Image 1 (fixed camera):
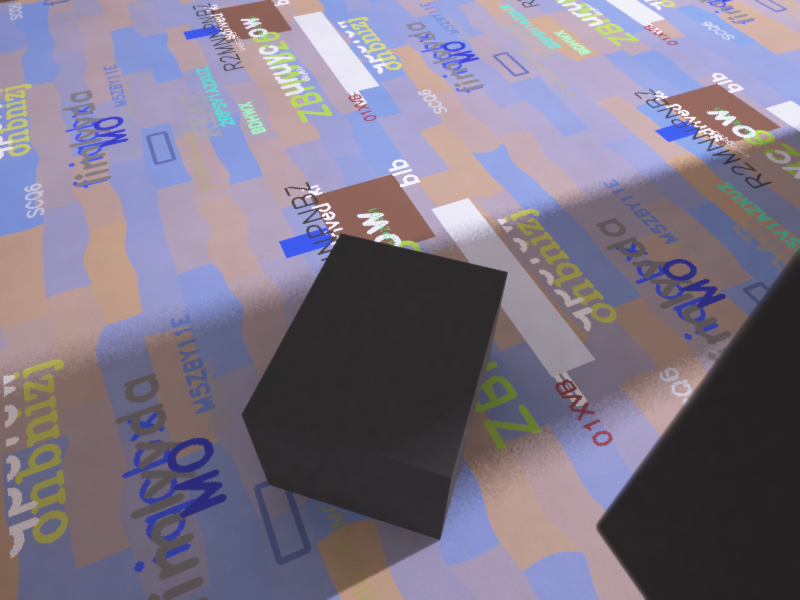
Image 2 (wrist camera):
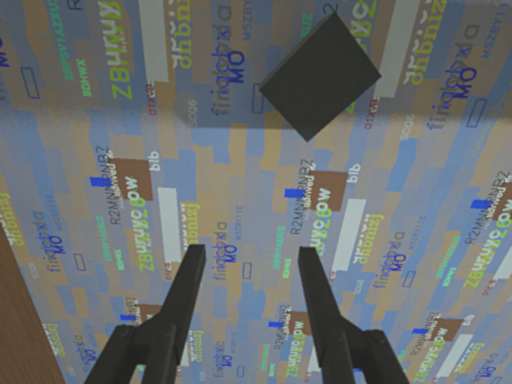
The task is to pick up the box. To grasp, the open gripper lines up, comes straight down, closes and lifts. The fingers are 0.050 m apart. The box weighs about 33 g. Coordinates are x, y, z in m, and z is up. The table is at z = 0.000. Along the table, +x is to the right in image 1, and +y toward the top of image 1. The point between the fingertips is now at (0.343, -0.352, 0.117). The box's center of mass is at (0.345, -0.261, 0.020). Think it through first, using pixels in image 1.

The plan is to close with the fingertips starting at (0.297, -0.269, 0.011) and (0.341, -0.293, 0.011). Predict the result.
Open fingertips: (222, 419) and (372, 502)
Their height above the table: 0.011 m
Way in: a finger hits the box at (414, 451).
Answer: A finger hits the box on the way in.
